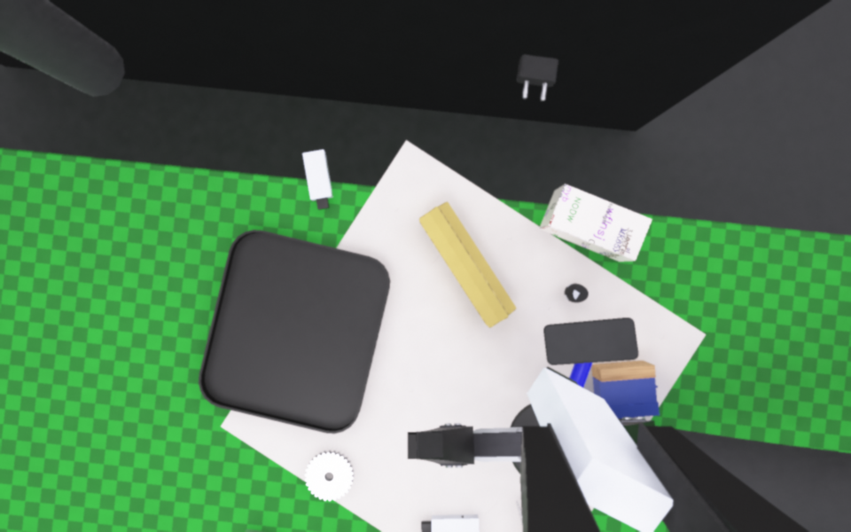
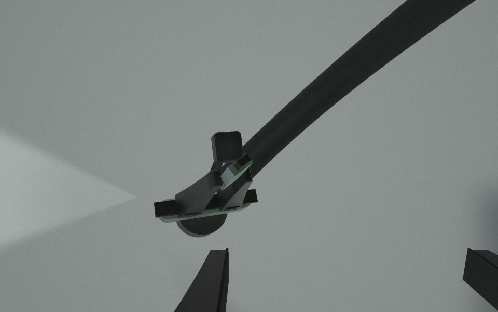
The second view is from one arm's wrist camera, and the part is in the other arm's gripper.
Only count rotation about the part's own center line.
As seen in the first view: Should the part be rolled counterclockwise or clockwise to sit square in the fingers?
counterclockwise

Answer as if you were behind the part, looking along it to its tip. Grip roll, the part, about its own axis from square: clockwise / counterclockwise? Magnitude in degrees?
clockwise, 29°

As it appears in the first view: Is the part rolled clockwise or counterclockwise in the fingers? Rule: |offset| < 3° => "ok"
clockwise

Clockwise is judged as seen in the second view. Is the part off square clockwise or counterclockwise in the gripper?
counterclockwise

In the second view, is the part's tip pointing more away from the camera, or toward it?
toward
